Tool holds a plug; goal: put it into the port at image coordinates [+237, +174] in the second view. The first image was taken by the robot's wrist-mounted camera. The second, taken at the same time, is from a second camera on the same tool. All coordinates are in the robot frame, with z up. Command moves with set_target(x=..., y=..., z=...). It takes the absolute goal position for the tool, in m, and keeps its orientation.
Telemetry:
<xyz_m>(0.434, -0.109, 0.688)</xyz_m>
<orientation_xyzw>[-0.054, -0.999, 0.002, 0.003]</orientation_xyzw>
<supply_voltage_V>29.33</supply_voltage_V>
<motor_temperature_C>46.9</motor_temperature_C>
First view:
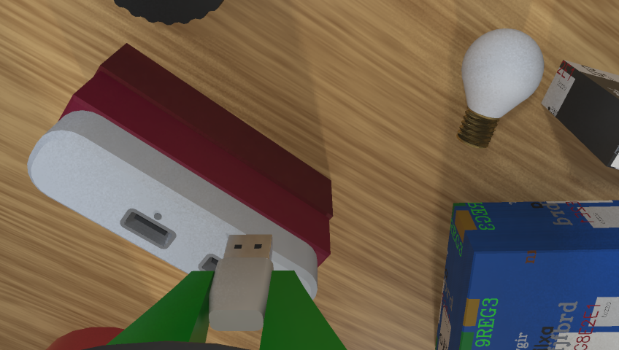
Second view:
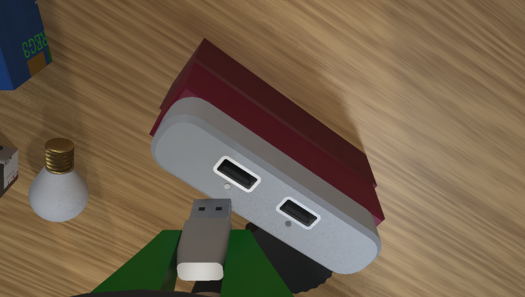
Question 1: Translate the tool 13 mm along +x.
set_target(x=0.447, y=-0.109, z=0.688)
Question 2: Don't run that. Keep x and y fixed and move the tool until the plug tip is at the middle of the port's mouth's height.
set_target(x=0.434, y=-0.109, z=0.688)
